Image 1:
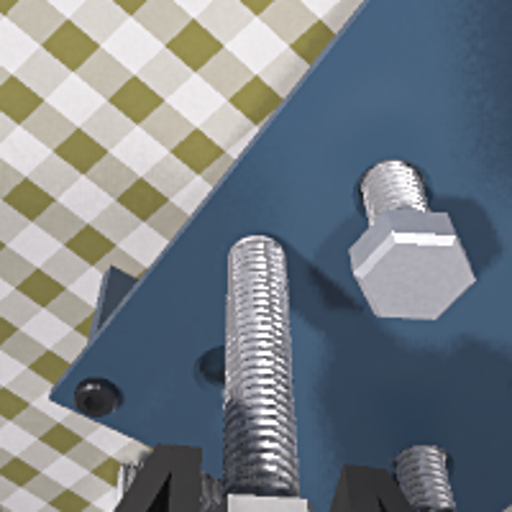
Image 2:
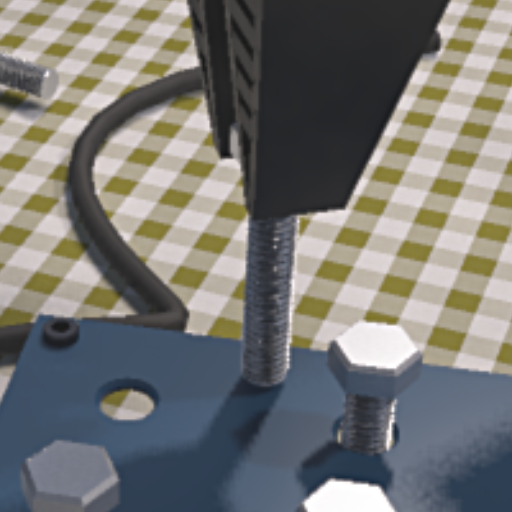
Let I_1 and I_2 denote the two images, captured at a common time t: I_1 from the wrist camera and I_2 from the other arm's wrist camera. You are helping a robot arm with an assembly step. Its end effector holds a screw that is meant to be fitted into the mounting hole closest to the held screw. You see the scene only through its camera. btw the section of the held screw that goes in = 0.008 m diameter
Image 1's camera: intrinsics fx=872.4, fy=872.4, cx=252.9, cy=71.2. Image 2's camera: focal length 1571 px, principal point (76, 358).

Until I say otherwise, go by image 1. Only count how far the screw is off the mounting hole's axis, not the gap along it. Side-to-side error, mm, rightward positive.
4 mm

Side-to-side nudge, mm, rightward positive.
-4 mm

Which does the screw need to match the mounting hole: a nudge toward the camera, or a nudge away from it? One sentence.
It needs a nudge away from the camera.
